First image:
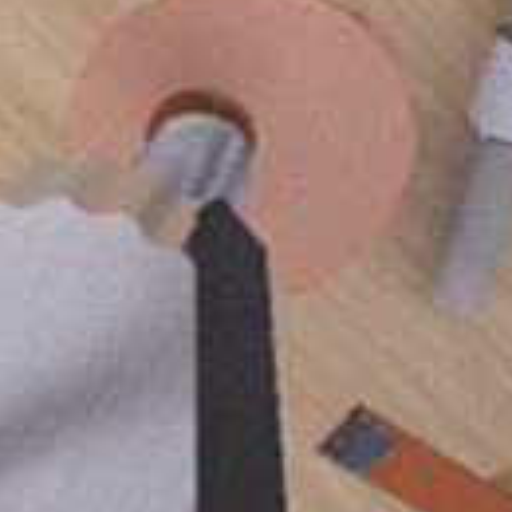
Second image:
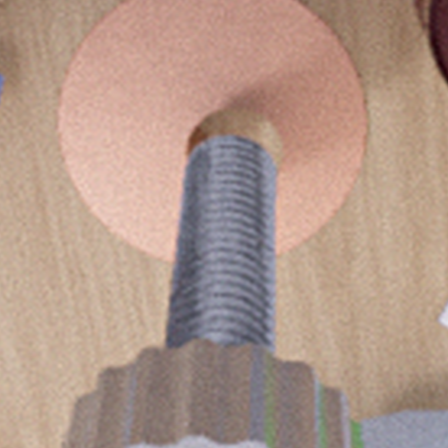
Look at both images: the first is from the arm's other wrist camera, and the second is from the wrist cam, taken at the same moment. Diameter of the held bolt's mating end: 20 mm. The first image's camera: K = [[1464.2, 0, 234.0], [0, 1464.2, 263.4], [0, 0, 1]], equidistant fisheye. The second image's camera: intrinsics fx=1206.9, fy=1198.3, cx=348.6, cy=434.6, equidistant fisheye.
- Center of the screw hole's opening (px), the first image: (200, 139)
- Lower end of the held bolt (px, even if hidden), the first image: (198, 163)
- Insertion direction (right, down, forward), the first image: [-0.01, -0.49, 0.87]
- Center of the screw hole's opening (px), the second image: (234, 153)
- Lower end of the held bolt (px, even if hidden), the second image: (230, 171)
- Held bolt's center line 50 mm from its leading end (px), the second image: (220, 324)
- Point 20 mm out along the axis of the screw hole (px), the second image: (228, 185)
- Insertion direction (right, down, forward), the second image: [-0.02, -0.53, 0.84]
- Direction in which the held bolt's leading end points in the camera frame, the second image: [-0.04, -0.72, 0.70]
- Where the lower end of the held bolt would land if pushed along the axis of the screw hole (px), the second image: (234, 154)
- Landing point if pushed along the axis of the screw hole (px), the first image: (199, 138)

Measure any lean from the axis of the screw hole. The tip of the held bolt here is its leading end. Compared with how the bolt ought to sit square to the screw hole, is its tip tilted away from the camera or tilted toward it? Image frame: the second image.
Toward it

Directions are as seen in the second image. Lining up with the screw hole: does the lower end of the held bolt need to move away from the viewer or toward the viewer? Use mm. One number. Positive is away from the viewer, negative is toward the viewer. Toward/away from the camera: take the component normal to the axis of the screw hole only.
-0.3

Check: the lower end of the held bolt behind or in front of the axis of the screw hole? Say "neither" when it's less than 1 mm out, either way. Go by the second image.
neither

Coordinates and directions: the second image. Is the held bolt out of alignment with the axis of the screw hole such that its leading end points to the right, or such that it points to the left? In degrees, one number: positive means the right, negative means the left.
-4

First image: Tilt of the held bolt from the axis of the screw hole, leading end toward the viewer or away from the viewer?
Away

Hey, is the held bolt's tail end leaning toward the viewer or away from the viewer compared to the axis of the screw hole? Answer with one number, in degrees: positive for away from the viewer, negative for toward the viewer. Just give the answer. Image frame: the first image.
-10
